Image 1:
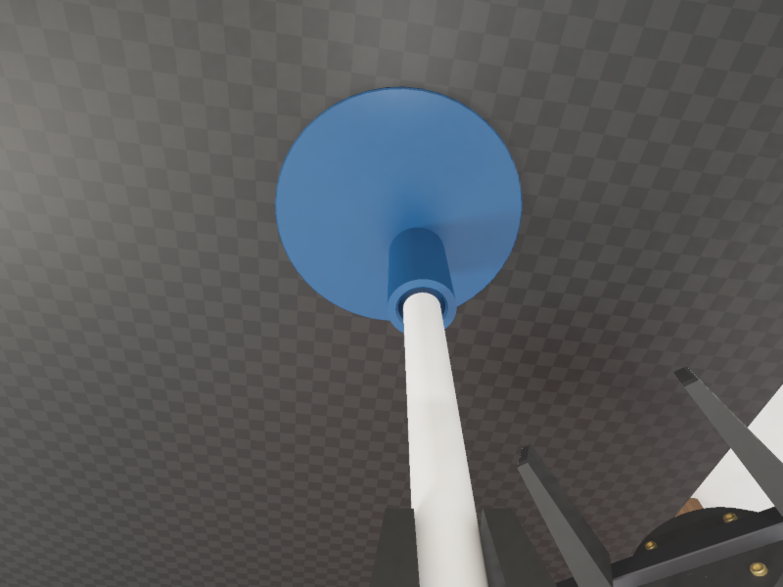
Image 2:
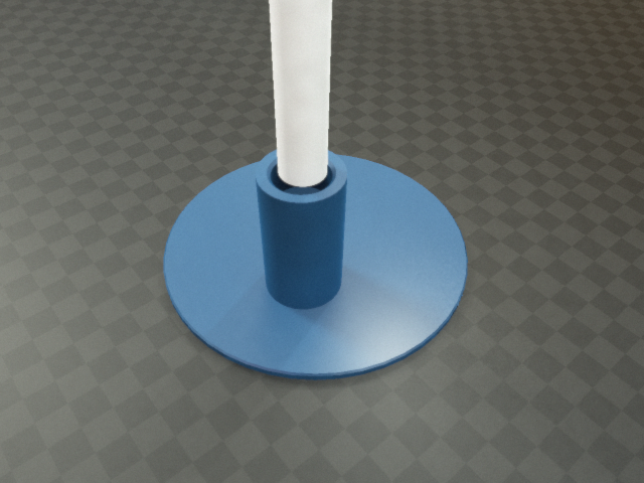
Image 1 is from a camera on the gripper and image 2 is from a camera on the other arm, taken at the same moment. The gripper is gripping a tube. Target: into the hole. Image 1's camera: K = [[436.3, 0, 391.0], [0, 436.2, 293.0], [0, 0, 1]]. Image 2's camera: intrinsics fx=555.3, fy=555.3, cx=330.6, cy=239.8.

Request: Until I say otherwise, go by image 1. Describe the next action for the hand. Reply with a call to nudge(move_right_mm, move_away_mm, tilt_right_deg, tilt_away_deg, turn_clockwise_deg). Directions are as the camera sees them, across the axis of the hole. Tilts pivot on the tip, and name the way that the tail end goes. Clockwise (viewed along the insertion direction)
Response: nudge(0.0, 0.5, 0, 0, 0)
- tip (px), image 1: [421, 308]
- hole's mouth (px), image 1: [421, 309]
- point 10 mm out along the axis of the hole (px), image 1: [423, 326]
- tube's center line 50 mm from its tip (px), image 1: [433, 420]
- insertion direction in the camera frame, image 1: [0.01, -0.53, 0.85]
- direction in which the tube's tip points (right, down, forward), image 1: [0.00, -0.53, 0.85]
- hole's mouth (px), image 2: [301, 172]
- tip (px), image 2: [302, 170]
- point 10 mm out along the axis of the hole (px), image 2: [300, 140]
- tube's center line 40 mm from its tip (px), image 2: [300, 21]
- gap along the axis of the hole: 0 mm
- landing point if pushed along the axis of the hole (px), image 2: [302, 171]
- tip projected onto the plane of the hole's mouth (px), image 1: [421, 308]
